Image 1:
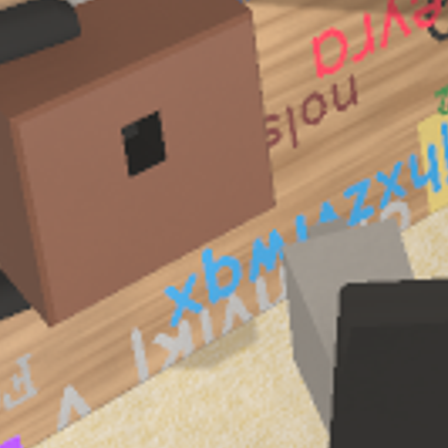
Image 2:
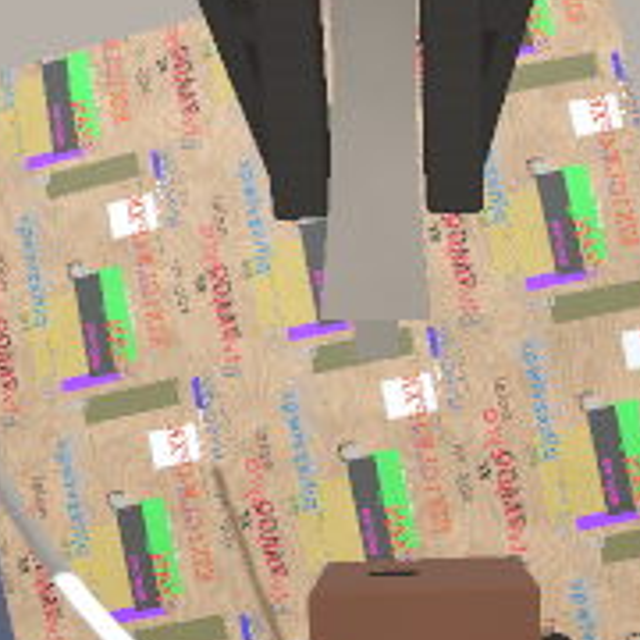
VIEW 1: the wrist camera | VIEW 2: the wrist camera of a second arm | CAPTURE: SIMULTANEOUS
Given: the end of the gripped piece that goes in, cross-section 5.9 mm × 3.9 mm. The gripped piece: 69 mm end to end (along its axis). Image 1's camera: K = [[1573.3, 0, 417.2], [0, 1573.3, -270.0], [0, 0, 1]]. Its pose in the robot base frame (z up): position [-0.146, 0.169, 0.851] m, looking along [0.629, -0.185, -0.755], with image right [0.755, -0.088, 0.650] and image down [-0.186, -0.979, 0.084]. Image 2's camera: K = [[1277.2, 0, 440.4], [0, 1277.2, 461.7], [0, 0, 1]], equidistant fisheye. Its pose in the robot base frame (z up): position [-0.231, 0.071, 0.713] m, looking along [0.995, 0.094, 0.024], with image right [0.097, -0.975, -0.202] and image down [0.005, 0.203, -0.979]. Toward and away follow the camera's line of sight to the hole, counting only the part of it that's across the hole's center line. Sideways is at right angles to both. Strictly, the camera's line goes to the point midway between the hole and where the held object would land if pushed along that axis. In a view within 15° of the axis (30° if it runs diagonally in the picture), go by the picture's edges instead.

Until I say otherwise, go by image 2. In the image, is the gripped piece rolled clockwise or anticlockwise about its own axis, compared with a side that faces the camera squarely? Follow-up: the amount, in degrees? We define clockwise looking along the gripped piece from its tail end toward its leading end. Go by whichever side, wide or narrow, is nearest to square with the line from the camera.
Can't tell exactly from this view: probably between 28 deg clockwise and 10 deg anticlockwise. A closer look or another angle would help.

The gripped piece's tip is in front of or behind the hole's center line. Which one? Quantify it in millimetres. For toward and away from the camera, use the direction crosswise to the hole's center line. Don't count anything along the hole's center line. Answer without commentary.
5 mm behind

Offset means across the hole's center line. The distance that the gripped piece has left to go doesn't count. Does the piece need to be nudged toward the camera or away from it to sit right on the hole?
Toward it

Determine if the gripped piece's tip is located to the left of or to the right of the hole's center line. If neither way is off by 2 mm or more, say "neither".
neither

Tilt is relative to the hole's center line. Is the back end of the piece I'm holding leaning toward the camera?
Yes.

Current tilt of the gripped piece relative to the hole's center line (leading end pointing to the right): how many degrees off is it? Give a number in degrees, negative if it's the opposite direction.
-1

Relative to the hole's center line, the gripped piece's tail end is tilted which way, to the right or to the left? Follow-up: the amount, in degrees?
1 deg right
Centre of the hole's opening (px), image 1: [144, 144]
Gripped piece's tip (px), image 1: [327, 244]
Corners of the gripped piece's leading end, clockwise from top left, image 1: [305, 225], [344, 216], [348, 262], [310, 272]
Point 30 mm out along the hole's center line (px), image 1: [297, 285]
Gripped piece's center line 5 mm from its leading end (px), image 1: [340, 278]
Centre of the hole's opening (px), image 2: [393, 573]
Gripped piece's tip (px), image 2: [376, 355]
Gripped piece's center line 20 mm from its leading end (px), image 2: [375, 206]
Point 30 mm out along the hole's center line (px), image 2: [384, 340]
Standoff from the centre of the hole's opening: 28 mm
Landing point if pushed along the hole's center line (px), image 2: [385, 569]
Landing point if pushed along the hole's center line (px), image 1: [180, 116]
